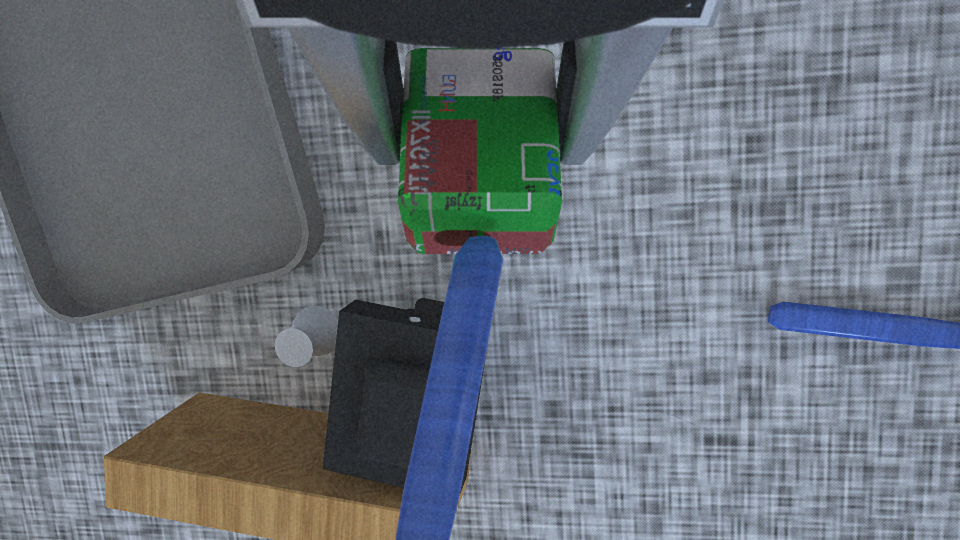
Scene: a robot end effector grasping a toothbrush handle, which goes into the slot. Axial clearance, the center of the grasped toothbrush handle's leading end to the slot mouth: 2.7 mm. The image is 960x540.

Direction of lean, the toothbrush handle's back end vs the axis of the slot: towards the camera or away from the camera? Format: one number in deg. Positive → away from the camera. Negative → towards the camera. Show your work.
If it were straight, the toothbrush handle would be seen about 64° from end-on
It's seen about 64° from end-on
Its back end leans 64 - 64 = 0°
Answer: 0
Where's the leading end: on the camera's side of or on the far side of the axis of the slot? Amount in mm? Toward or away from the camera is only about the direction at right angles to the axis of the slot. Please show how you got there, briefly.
Leading end at [482, 240], slot at [462, 238]
Gap along the axis ≈ 2.7 mm
Pushed straight in, it lands at [482, 228]
Its miss has a component of 9.6 px towards the camera
Scale that way ≈ 2.22 px/mm
Offset = 9.6 / 2.22 = 4.3 mm
Answer: 4.3 mm to the camera's side
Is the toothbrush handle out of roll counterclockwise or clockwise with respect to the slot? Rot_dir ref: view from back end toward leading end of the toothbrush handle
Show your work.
Across its leading end, its midline runs from [469, 241] to [495, 239]
Matched to the slot, that would run from [467, 238] to [497, 243]
So it's rolled about 27° counterclockwise
Answer: Counterclockwise
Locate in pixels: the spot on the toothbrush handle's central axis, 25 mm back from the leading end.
[458, 360]
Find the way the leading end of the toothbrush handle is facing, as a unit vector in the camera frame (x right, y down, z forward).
[0.18, -0.90, 0.41]
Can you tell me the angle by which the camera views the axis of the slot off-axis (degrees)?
64
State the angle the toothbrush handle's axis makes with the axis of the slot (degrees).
10
